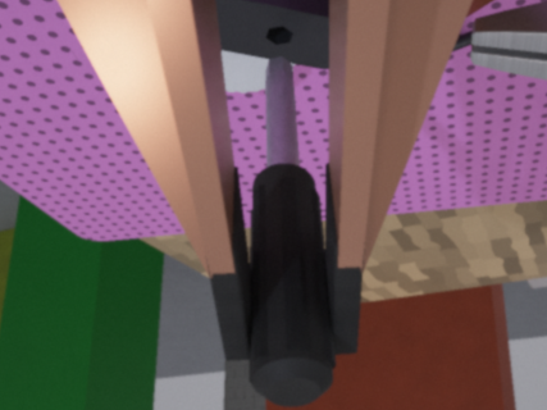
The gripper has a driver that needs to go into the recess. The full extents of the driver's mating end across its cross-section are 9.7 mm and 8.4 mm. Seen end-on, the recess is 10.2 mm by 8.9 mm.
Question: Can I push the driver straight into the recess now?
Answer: Not yet. Swing the driver's back end 22° farther from the camera, pivoting on its tip. Then slide it straight in.

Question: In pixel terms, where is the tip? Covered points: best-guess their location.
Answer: [278, 67]

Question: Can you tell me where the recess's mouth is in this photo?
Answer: [279, 35]

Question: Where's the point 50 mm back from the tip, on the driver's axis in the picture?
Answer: [283, 158]

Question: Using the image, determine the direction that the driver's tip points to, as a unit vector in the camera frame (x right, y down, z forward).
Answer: [-0.08, -0.75, 0.66]

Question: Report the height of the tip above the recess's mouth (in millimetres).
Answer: 13.3 mm

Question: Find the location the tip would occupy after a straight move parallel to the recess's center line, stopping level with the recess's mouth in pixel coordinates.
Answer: [279, 35]

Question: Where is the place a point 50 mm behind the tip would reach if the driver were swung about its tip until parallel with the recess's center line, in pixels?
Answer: [277, 196]
